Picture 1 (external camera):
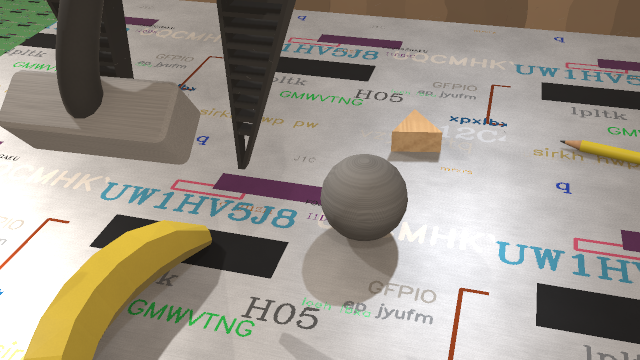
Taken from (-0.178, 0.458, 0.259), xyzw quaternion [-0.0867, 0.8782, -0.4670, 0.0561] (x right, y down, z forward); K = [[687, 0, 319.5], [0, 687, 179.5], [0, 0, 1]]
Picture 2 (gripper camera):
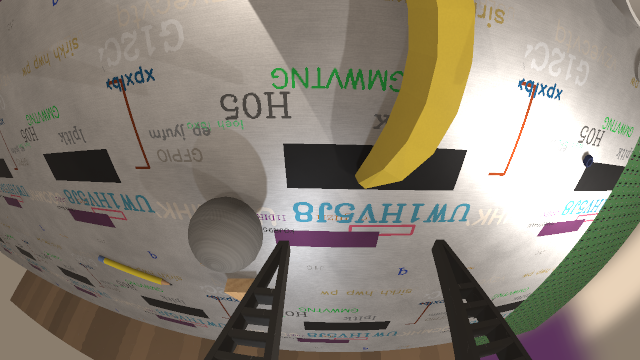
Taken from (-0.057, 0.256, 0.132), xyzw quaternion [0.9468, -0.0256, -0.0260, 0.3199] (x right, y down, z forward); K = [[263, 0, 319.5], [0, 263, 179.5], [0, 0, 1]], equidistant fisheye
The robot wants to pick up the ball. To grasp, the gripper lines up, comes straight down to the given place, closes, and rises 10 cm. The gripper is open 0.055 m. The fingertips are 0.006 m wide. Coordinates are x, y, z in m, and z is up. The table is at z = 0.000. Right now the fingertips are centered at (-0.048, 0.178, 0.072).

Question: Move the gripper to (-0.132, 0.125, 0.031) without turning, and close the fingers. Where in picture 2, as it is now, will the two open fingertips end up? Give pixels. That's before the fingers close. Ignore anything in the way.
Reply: (190, 243) and (264, 250)

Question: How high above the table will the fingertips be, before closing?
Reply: 0.031 m

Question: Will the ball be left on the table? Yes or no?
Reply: No
